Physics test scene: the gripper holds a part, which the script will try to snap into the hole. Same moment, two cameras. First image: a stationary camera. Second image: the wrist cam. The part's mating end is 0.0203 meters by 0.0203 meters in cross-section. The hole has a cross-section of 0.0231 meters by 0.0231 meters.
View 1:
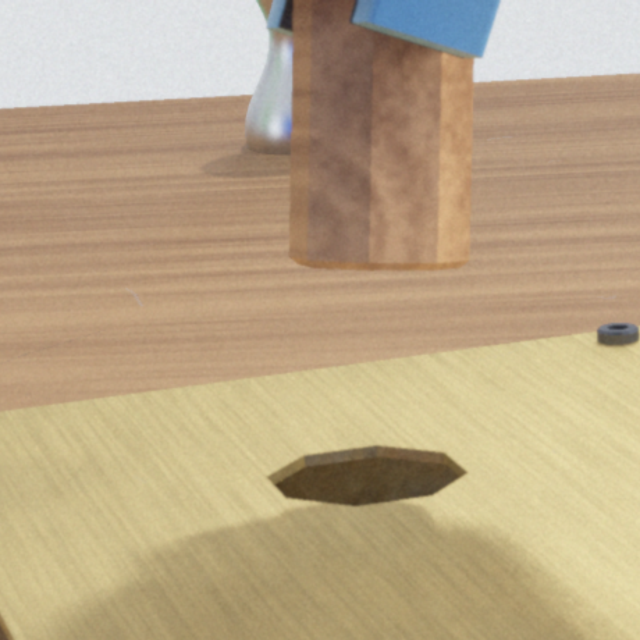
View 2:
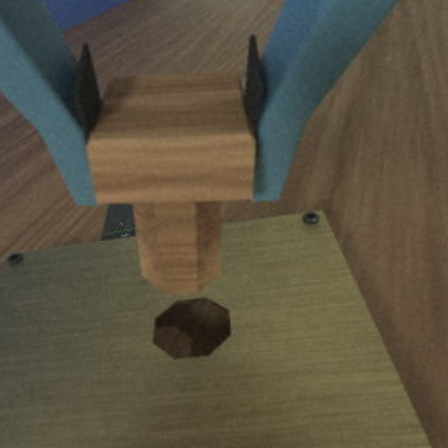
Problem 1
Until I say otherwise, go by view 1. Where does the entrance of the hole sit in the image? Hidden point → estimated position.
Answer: (366, 474)

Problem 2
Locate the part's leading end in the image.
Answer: (378, 266)

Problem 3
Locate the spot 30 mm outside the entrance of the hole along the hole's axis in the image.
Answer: (352, 237)

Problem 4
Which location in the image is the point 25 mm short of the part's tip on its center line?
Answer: (382, 59)

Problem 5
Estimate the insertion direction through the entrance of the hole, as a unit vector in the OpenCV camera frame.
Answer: [0.09, 0.96, 0.26]

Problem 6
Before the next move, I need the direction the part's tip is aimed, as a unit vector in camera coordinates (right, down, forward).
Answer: [-0.01, 1.00, 0.10]

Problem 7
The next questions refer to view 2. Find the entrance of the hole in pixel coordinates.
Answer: (191, 326)

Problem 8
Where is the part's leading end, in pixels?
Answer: (181, 265)

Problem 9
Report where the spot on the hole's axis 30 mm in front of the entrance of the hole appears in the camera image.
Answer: (171, 245)

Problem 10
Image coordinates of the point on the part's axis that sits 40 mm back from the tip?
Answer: (173, 134)

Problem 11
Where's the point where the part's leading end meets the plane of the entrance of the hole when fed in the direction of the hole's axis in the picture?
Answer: (197, 334)

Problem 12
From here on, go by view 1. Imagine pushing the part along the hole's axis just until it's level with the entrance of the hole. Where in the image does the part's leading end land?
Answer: (390, 466)

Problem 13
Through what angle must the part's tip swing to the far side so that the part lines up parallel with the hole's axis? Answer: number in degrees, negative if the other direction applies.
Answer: +10

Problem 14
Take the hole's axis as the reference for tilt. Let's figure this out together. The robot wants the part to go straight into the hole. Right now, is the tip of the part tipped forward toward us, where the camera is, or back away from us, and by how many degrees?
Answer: Forward toward us, 10 degrees.

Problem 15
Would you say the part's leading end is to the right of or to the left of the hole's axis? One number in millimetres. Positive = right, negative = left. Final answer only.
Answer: +3

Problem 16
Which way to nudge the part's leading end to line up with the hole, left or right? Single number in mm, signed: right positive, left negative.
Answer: -3

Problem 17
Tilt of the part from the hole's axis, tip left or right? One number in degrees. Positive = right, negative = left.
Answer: -5

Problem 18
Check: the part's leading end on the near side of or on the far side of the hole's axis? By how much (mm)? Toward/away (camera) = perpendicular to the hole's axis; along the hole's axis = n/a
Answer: Far side, 3 mm

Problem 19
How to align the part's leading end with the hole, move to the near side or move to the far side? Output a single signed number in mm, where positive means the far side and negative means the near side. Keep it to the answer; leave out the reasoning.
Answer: -3
